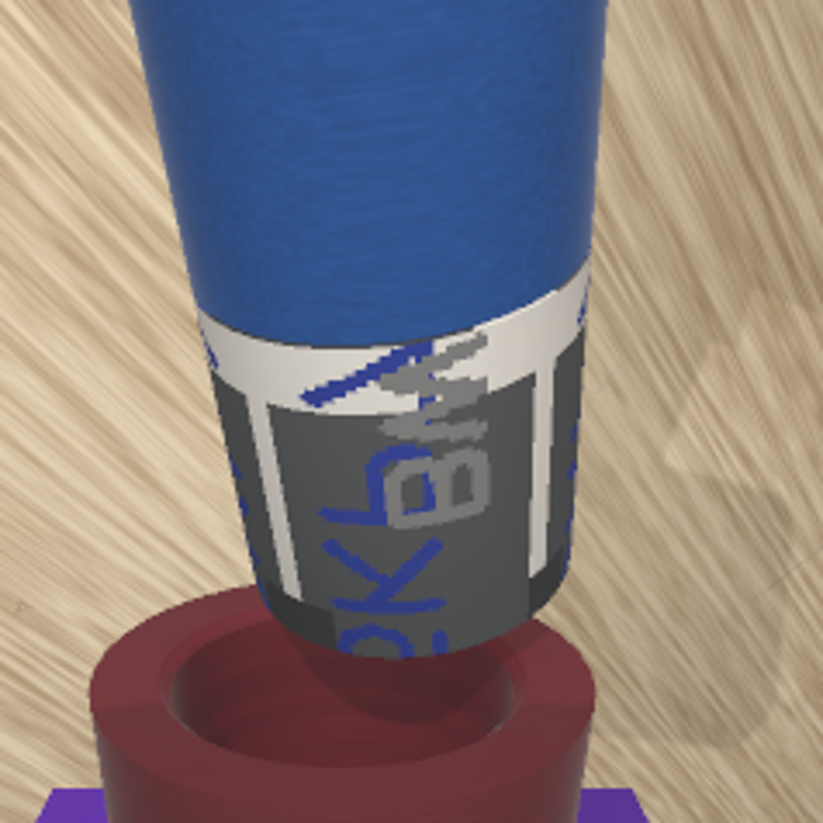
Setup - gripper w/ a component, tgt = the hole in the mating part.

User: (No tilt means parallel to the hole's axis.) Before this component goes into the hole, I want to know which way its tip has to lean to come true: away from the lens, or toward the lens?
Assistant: Toward the lens

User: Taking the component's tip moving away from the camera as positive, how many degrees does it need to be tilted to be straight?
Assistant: -16°

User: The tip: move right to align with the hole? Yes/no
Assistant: No

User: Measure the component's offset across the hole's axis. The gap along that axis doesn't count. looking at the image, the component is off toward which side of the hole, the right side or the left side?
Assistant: the right side

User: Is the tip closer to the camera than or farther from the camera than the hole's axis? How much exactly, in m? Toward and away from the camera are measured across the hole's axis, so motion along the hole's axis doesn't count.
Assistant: Farther, 0.007 m

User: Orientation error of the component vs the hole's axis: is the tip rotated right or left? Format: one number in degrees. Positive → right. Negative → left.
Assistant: 6

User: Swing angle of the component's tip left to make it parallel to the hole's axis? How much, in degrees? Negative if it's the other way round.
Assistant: 6

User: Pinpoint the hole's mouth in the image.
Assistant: (342, 670)

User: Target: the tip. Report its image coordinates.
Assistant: (410, 558)

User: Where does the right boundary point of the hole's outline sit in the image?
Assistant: (513, 673)

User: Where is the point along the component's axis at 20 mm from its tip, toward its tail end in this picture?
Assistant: (381, 178)

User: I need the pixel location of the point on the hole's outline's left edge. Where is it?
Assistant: (172, 667)

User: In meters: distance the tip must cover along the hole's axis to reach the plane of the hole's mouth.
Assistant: 0.004 m

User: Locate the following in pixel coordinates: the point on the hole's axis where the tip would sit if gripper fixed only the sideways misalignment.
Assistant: (342, 603)
